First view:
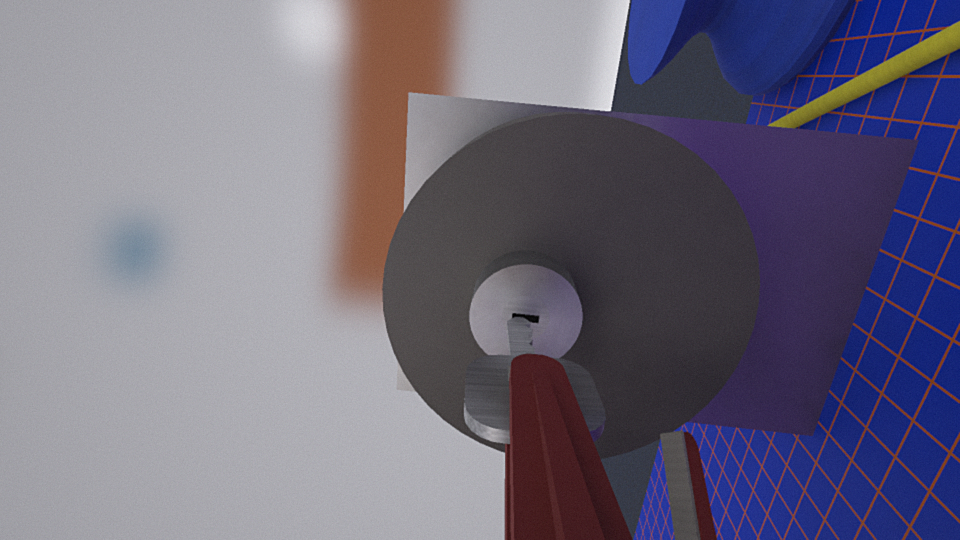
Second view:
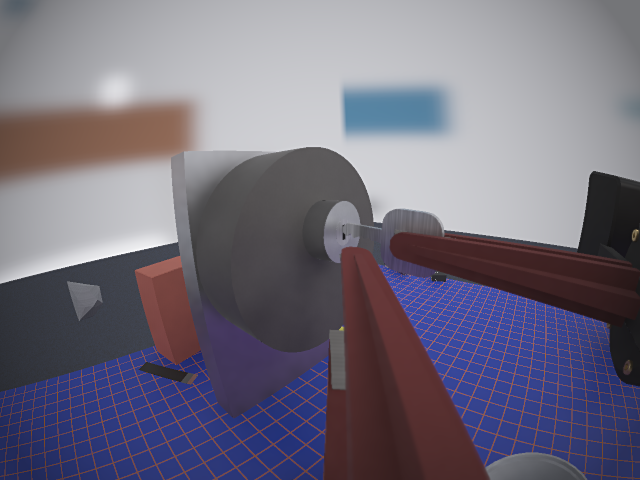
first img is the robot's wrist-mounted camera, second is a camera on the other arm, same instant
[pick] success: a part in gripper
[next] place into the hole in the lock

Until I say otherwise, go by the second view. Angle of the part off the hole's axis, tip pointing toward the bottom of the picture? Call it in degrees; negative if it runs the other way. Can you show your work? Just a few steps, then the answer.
Tip at (343, 229)
20 mm back along its center line: (378, 236)
If it were straight, that would be at (379, 233)
The difference has a component of 2.9 px toward the bottom of the picture
At about 2.23 px/mm, that's 2.9 / 2.23 = 1.3 mm
Its tail end leans asin(1.3 / 20) = 4° that way, so its tip points toward the top of the picture
Answer: -4
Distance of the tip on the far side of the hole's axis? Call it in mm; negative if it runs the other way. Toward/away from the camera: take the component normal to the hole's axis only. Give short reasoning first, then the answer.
The second view: tip at (343, 229), hole at (343, 232)
The first view: tip at (518, 320), hole at (525, 318)
Let g be the gap along the axis, d the offset away from the second view's camera, and s the offset downward in the second view
s ≈ -1.5 mm
In the second view it looks -0.5 mm out along the axis: 0.82 g + 0.57 d = -0.5
In the first view it looks 0.5 mm out along the axis: 0.4 g - 0.84 d + 0.36 s = 0.5
Solving: g = 0.2 mm, d = -1.1 mm
Answer: -1.1
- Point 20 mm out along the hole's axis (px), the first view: (527, 352)
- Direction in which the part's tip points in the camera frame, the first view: [0.00, -0.34, 0.94]
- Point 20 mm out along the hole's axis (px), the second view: (379, 236)
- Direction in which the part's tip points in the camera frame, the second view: [-0.75, -0.18, 0.64]
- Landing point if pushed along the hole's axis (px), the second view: (342, 229)
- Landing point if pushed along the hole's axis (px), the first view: (518, 319)
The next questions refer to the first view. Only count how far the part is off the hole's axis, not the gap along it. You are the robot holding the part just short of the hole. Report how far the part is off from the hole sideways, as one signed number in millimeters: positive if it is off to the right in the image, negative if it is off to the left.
-1.9 mm
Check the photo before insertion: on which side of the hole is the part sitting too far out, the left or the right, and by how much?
The left, 1.9 mm
